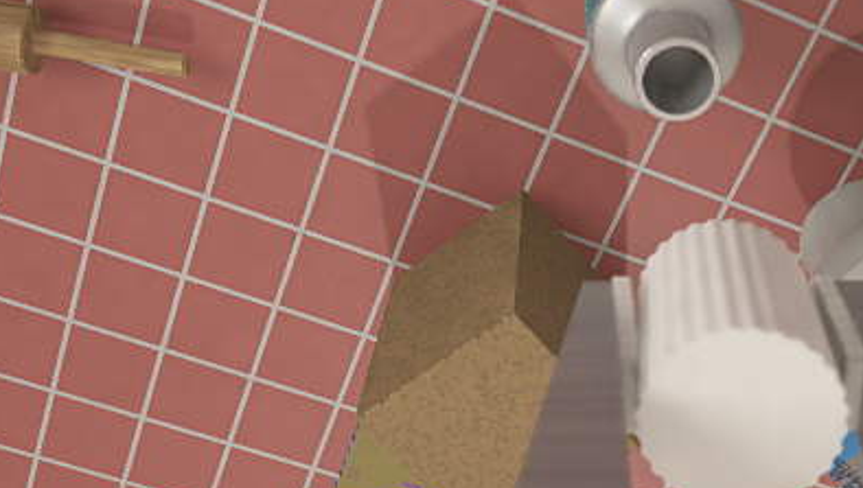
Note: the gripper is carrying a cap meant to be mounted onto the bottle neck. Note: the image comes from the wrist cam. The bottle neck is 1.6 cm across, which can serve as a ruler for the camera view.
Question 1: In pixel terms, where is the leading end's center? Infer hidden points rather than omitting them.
x=721, y=297
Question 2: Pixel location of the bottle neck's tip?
x=678, y=80
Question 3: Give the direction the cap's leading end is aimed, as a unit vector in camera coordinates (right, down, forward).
[0.04, -0.38, 0.93]
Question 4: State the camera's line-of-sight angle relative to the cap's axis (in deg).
26 degrees
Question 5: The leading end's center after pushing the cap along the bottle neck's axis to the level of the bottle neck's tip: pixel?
x=675, y=121
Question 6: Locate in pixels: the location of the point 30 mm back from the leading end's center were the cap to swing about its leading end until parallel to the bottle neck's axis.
x=759, y=442
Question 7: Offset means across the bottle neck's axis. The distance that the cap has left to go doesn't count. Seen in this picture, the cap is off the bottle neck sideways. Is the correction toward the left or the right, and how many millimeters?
Toward the right, 2 mm
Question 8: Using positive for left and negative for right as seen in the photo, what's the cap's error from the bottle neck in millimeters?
+2 mm
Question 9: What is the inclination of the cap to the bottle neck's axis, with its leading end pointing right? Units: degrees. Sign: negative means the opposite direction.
2
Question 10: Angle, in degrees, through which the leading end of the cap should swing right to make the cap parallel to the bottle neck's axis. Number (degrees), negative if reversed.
-2
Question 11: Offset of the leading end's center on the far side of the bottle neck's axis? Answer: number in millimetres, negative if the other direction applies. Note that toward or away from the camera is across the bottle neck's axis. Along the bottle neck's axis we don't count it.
7
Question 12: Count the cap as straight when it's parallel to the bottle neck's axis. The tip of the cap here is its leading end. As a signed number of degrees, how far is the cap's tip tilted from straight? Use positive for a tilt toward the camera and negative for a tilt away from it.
-6°
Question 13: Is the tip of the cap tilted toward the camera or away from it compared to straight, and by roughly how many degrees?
Away from the camera, 6°
